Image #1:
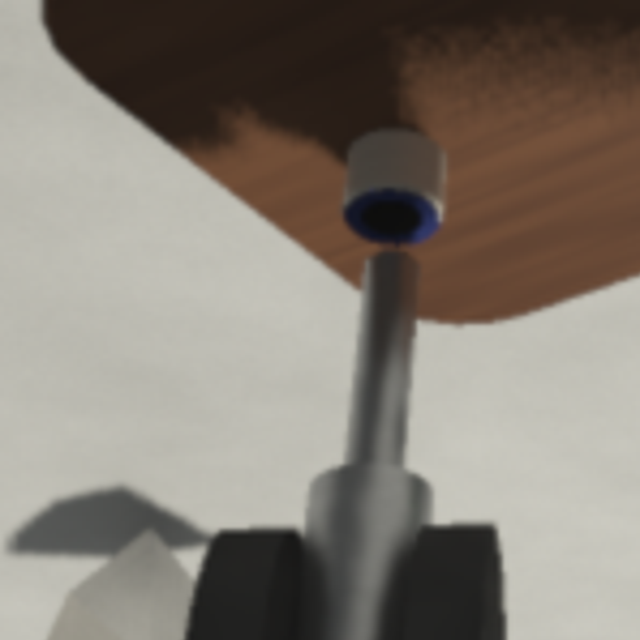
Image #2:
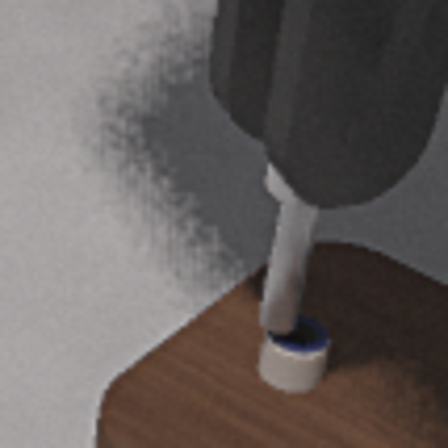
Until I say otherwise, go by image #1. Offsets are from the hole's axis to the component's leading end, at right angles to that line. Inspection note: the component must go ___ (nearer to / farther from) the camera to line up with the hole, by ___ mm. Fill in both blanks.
Nearer to, 2.9 mm
